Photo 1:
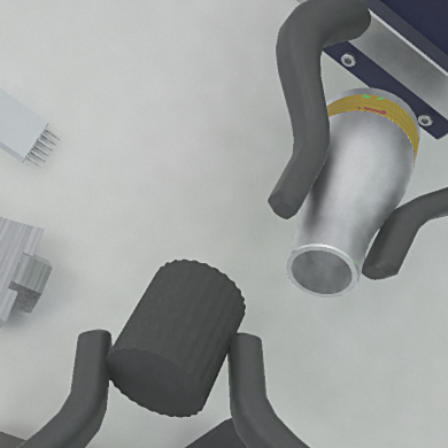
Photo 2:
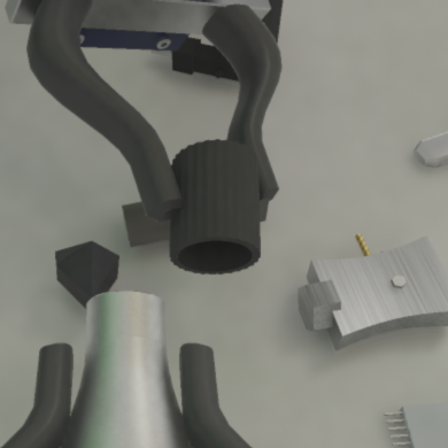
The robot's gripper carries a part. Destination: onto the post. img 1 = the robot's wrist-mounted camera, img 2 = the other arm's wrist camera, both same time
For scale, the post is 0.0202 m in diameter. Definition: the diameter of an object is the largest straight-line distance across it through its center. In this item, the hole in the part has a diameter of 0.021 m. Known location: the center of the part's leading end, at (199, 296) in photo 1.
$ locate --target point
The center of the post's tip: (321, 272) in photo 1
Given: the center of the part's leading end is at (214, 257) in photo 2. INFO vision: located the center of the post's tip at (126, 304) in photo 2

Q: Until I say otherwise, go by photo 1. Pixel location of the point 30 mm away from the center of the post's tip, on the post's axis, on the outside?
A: (294, 358)
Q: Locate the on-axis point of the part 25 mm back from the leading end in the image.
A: (162, 368)
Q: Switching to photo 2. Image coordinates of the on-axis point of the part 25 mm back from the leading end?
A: (214, 179)
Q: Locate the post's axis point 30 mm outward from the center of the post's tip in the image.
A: (126, 200)
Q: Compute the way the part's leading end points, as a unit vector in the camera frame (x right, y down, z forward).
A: [-0.04, 0.96, -0.28]
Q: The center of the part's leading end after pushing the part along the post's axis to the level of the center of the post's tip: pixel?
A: (217, 321)
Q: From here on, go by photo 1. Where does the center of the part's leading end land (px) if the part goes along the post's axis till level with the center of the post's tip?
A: (222, 246)
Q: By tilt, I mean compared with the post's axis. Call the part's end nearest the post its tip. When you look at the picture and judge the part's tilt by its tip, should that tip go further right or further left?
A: The tip should go further left.
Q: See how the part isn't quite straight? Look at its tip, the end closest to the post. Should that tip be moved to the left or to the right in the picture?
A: Left
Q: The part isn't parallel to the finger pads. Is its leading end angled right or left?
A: Right
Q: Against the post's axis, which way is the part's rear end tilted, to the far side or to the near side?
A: Near side
